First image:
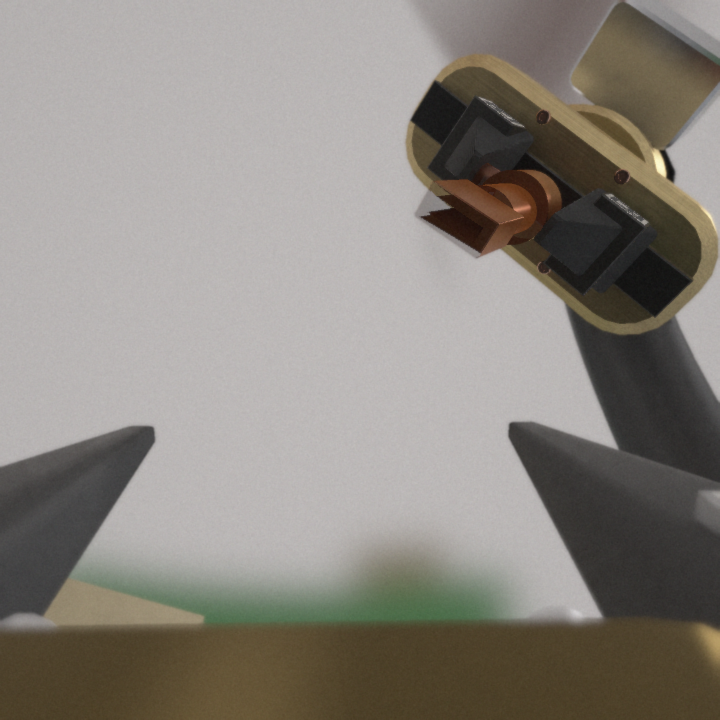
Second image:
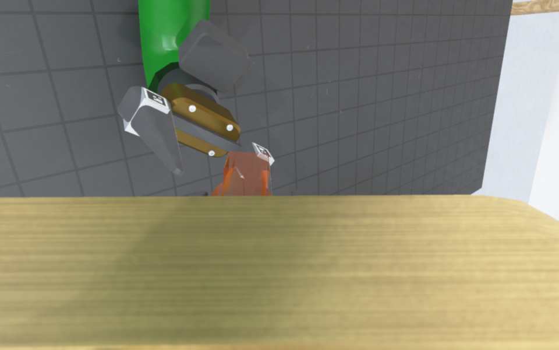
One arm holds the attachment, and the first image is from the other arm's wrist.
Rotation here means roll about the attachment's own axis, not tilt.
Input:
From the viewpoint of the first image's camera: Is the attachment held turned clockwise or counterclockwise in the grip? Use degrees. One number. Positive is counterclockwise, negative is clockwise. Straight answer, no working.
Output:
5

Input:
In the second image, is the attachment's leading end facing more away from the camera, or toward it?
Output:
away
